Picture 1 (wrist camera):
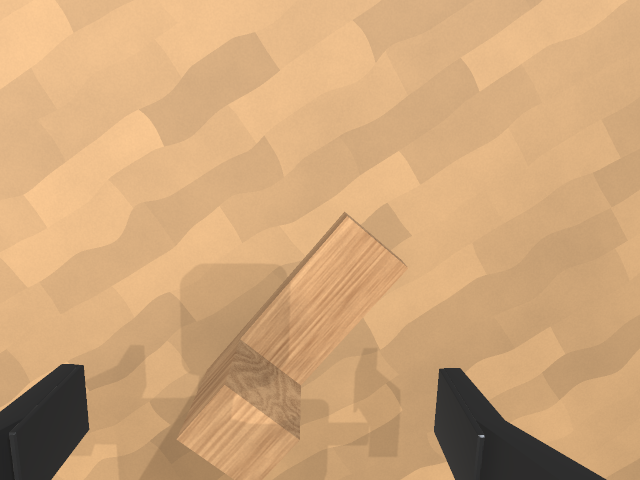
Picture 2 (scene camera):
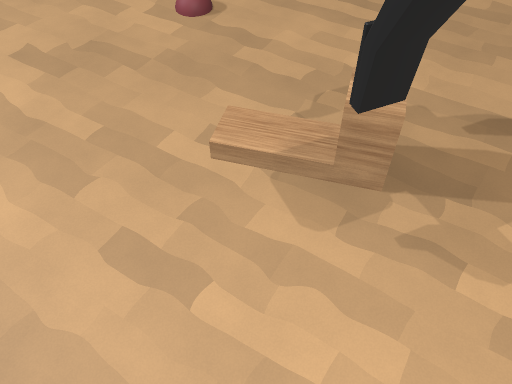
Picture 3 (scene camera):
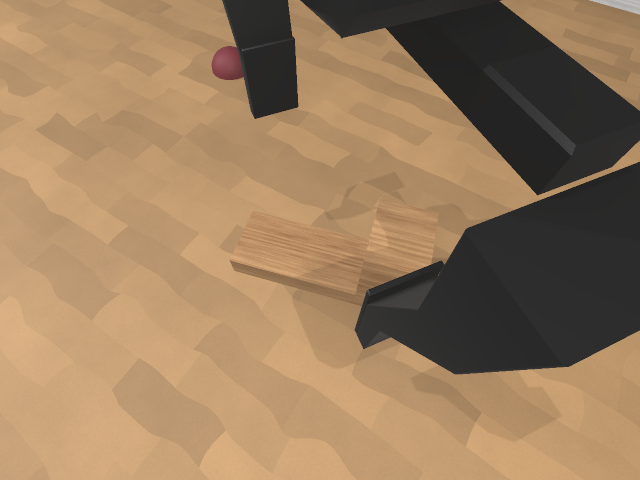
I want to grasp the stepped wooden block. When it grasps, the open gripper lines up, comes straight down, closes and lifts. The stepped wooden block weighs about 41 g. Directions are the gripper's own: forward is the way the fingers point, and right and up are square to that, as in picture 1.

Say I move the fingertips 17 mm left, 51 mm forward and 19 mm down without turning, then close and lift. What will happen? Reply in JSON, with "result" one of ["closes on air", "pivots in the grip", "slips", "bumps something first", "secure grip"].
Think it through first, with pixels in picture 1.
Open fingertips: (107, 369) and (350, 371)
Their height above the table: 26 mm
Way in: clear.
The fingers overlap it by 22 mm from their tips.
They meet a corner or a slope.
That's too steep for friction to hold.
Answer: {"result": "slips"}

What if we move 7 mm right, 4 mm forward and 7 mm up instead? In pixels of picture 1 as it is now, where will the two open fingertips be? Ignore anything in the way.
(118, 366) and (458, 369)

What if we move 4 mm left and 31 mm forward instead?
(117, 346) and (397, 349)

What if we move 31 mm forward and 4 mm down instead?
(131, 357) and (409, 360)

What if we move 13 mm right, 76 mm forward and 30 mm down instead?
(203, 365) and (412, 367)

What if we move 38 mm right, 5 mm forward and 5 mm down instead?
(237, 406) and (564, 408)
